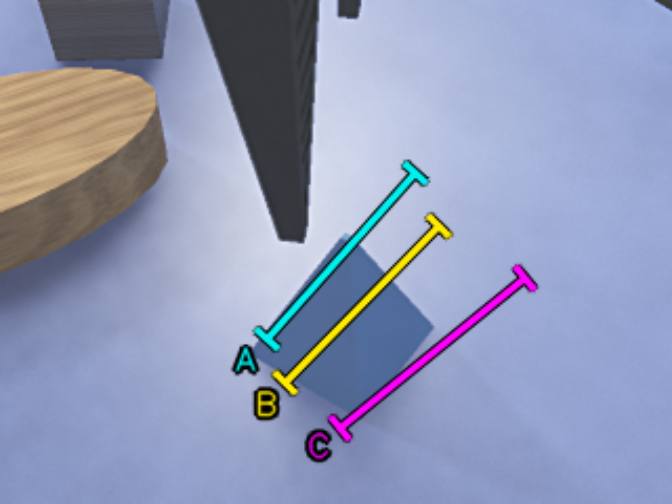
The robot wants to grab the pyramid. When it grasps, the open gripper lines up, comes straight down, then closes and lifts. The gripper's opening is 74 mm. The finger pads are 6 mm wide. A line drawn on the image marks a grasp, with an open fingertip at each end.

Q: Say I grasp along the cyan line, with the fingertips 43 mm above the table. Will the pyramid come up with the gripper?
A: Yes.
